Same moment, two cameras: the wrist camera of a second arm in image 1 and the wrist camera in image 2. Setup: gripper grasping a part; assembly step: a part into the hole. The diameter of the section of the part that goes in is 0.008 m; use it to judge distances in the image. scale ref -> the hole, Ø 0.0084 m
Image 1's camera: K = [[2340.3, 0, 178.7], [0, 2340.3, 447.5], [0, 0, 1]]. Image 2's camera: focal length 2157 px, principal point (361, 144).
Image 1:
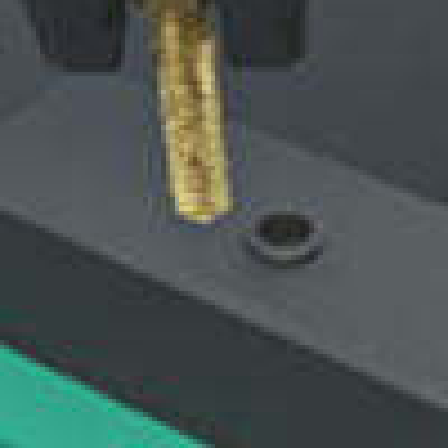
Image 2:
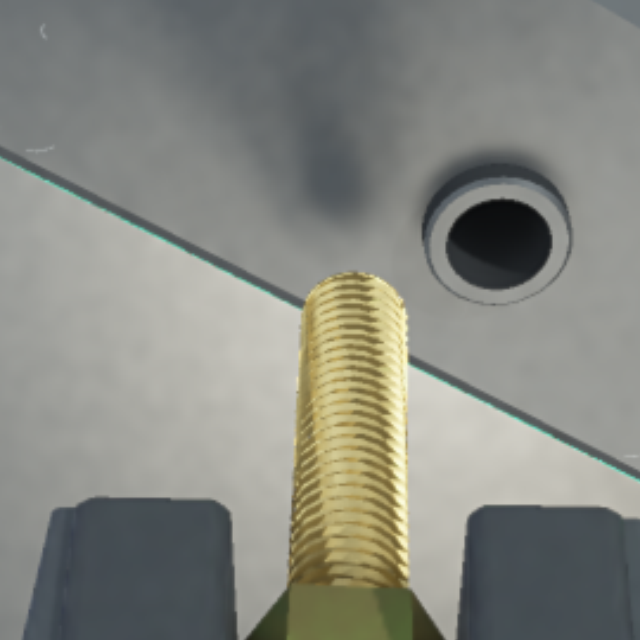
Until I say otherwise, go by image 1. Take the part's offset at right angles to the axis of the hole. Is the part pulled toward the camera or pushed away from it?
pulled

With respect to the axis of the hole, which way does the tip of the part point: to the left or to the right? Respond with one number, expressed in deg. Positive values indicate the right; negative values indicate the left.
3

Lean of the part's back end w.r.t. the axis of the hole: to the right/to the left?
Left

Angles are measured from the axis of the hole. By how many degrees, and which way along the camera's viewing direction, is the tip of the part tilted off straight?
2° away from the camera

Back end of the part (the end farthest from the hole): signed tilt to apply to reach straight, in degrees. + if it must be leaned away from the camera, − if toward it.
2°

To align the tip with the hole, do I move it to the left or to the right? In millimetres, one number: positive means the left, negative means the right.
-11.8
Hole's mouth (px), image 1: (284, 229)
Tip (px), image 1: (202, 202)
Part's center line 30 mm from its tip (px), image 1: (182, 32)
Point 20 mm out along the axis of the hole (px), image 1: (282, 118)
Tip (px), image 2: (353, 312)
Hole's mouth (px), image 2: (499, 244)
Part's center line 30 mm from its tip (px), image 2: (348, 581)
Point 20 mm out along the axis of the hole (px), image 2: (527, 392)
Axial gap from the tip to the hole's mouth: 6.3 mm
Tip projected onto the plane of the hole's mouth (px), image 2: (350, 268)
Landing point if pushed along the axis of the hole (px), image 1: (204, 236)

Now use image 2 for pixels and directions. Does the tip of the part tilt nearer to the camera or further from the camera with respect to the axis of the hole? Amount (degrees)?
Nearer, 1°

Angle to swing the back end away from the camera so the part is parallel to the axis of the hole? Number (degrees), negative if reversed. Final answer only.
-1
